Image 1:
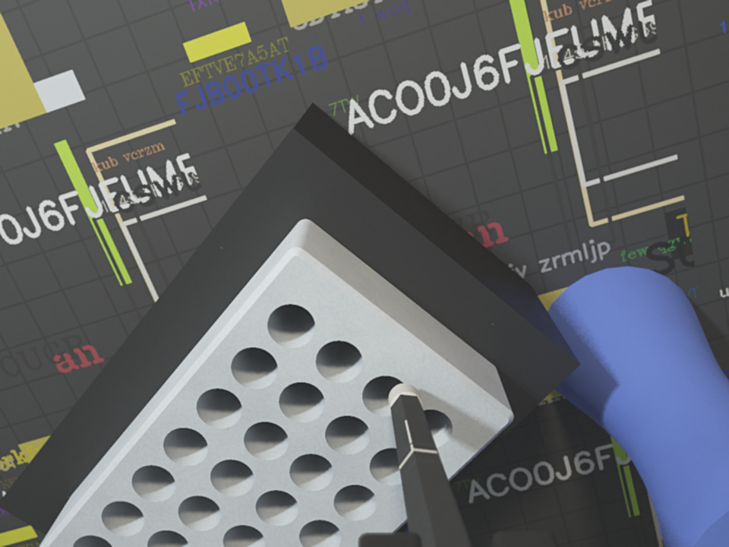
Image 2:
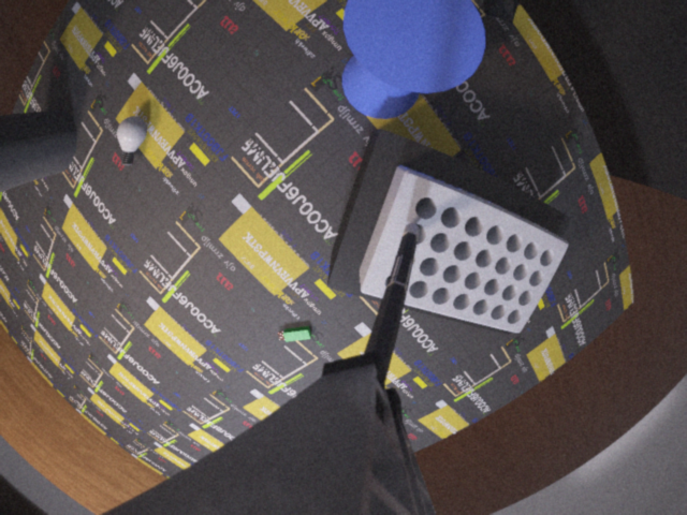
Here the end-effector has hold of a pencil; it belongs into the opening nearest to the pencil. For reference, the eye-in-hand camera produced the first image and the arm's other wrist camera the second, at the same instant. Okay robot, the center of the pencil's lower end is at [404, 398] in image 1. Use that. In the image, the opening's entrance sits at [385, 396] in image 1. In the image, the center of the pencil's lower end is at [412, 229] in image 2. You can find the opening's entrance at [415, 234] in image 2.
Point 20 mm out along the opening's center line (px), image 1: [387, 438]
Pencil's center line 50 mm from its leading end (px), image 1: [418, 455]
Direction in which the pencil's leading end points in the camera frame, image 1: [0.01, -0.03, 1.00]
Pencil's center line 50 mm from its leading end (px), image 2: [399, 277]
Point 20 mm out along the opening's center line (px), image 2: [424, 247]
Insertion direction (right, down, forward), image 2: [0.01, -0.39, 0.92]
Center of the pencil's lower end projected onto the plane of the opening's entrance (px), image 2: [410, 227]
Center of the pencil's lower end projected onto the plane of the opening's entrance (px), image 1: [403, 391]
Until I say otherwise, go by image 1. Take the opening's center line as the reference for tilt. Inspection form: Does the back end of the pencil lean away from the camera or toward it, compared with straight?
The back end leans 18° toward the camera.
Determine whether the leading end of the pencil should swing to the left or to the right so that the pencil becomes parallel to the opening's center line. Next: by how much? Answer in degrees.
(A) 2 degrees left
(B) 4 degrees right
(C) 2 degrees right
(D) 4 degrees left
C
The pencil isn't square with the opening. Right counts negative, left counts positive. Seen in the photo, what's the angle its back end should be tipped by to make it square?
2°
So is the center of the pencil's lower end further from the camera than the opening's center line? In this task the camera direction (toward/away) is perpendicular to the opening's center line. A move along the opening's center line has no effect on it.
No
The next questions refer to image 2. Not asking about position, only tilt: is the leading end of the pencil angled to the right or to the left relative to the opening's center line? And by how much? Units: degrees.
Right, 17 degrees
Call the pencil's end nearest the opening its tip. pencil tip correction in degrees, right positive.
-17
